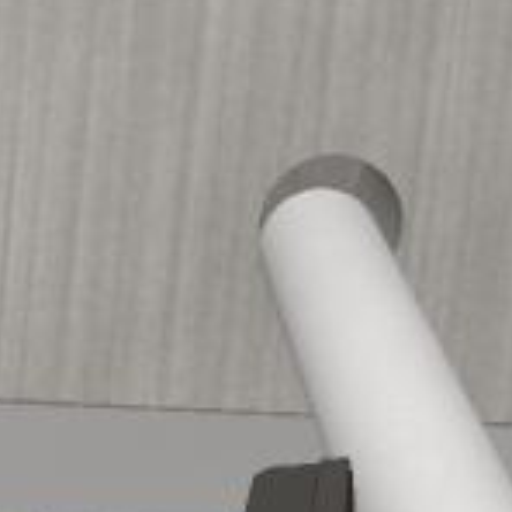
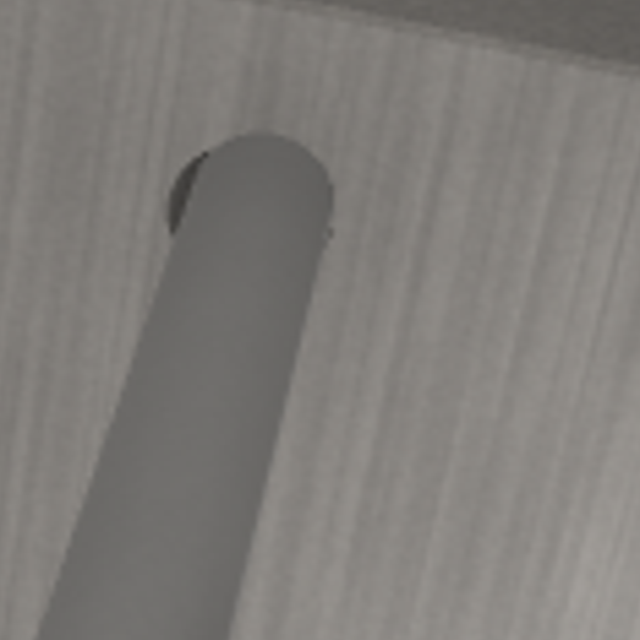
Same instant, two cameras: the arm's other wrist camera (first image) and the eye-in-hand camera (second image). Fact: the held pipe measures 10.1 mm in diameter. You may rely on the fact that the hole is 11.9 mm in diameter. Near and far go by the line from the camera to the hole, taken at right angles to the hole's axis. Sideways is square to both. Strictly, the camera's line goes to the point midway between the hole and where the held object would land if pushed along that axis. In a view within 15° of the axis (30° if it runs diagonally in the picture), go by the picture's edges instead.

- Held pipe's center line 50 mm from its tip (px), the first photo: (419, 477)

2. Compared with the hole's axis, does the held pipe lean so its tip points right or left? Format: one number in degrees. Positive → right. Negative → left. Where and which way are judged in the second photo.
0
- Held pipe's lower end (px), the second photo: (264, 196)
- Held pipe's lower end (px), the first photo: (320, 247)
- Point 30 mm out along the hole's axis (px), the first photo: (386, 342)
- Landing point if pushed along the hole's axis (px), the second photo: (264, 195)
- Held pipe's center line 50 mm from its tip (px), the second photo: (143, 609)
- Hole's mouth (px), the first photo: (332, 224)

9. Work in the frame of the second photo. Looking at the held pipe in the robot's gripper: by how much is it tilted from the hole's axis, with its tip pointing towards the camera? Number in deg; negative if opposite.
0

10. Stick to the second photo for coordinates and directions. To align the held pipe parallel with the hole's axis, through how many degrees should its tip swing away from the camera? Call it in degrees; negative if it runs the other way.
0
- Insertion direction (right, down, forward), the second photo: [0.14, -0.49, 0.86]

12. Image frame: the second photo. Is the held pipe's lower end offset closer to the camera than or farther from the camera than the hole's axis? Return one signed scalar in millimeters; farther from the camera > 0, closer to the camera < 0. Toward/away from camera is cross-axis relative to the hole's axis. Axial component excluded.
-2.1
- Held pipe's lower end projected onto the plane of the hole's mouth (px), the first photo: (319, 247)
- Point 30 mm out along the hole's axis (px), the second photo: (182, 441)

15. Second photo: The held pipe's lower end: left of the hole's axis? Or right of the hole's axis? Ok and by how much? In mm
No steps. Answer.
Right, 0.6 mm
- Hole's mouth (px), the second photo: (249, 218)
